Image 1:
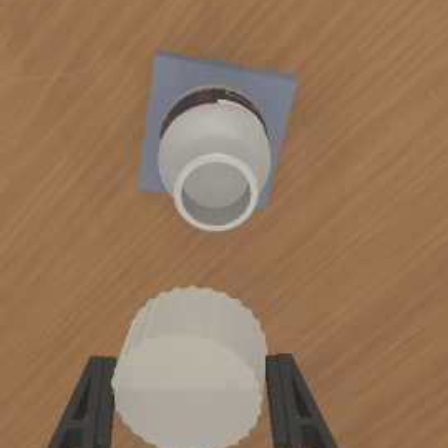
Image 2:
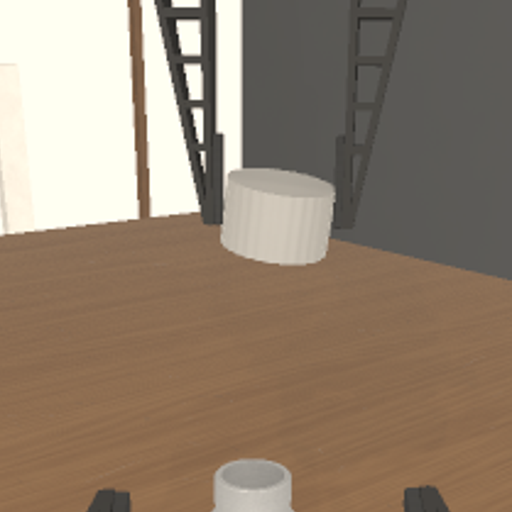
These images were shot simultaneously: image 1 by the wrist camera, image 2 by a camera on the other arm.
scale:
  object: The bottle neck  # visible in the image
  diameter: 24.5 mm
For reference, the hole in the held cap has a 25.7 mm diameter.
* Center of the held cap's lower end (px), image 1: [197, 347]
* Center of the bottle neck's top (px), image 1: [216, 194]
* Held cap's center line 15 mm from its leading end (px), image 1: [187, 389]
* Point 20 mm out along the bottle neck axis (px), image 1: [217, 229]
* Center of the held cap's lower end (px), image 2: [273, 246]
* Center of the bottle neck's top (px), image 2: [253, 474]
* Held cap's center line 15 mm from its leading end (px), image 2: [280, 192]
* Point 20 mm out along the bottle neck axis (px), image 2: [253, 416]
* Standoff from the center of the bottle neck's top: 72 mm
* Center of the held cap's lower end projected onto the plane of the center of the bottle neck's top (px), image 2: [269, 476]
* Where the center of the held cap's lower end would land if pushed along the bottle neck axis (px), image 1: [197, 192]
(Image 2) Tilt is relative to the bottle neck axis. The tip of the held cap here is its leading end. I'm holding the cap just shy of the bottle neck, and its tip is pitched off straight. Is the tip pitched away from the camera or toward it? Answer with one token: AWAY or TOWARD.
AWAY
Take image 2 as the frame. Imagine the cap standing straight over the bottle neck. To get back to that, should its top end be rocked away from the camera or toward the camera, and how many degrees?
Away from the camera, 5 degrees.
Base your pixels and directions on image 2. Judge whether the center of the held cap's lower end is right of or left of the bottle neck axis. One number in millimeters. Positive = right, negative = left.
+5
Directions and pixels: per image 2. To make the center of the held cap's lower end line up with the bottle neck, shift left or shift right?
Left
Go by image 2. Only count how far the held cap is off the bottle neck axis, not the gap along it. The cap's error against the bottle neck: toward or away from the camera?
Toward
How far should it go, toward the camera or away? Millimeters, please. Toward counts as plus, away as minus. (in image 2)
-1 mm
